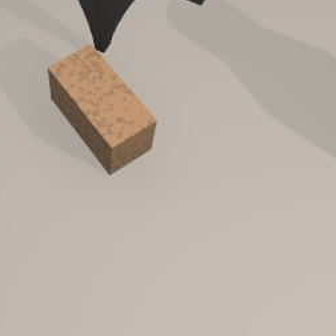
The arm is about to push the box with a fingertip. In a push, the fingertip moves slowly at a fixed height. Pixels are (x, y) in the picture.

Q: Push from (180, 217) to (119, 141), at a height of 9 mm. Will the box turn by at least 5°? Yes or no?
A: No
